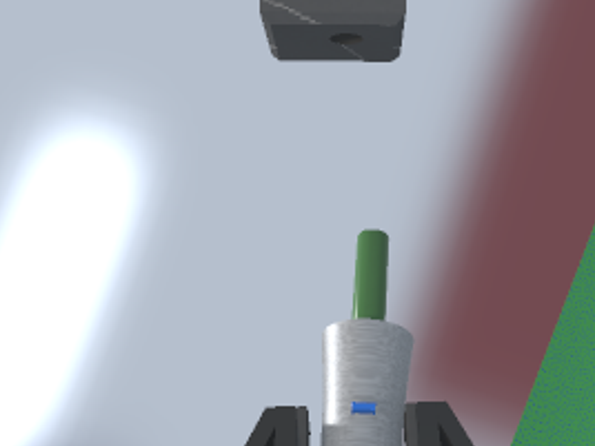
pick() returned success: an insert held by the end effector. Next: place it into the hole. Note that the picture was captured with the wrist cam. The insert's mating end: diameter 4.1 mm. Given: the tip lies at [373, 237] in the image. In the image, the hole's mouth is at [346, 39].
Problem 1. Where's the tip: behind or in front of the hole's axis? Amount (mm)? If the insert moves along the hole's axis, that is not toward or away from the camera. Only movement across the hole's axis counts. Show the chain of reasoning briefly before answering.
Tip at [373, 237], hole at [346, 39]
Gap along the axis ≈ 27.1 mm
Pushed straight in, it lands at [373, 37]
Its miss has a component of 2.2 px toward the viewer
Scale that way ≈ 2.42 px/mm
Offset = 2.2 / 2.42 = 0.9 mm
Answer: 0.9 mm in front
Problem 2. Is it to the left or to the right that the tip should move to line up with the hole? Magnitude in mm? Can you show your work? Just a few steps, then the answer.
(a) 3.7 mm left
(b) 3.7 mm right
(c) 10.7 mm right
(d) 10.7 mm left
Tip at [373, 237], hole at [346, 39]
Gap along the axis ≈ 27.1 mm
Pushed straight in, it lands at [373, 37]
Its miss has a component of 27.5 px to the right
Scale that way ≈ 7.39 px/mm
Offset = 27.5 / 7.39 = 3.7 mm
Answer: a
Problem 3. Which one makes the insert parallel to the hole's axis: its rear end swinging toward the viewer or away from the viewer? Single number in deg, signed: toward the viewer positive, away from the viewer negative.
-24
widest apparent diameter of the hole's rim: 33 px
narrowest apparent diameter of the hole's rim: 11 px
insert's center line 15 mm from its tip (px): [367, 344]
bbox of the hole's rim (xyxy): [330, 33, 362, 44]
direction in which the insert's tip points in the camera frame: [0.05, -0.81, 0.59]
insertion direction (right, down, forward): [0.00, -0.98, 0.21]
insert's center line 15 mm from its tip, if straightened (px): [372, 355]
